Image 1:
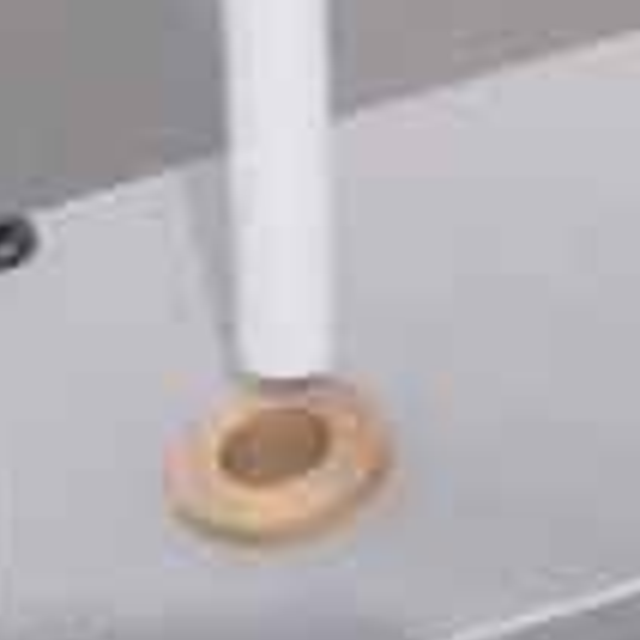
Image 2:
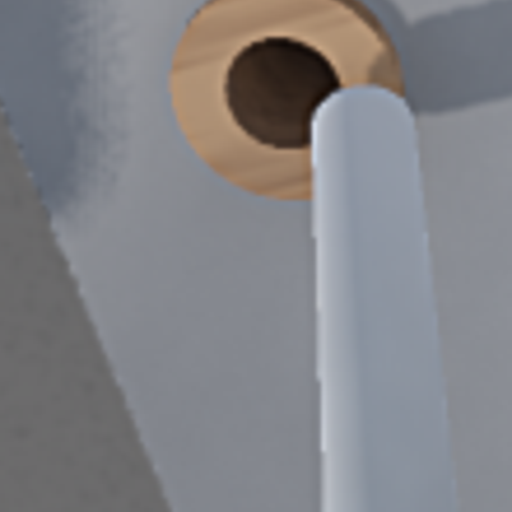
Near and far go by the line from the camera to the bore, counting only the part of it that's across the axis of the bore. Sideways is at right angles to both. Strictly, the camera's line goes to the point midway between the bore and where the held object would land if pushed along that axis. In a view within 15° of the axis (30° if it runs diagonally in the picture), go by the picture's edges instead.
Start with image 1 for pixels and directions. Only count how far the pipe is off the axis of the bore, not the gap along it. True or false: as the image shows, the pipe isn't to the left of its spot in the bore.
True
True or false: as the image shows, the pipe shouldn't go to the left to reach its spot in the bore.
False
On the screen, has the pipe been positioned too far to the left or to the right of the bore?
It has been positioned too far to the right.
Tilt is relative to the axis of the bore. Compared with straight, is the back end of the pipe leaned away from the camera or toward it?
Away from the camera
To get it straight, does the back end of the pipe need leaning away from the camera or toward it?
Toward the camera
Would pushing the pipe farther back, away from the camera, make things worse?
Yes
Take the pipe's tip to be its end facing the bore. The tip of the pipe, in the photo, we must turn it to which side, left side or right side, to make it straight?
right
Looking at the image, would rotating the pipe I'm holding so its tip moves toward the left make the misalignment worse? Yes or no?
Yes
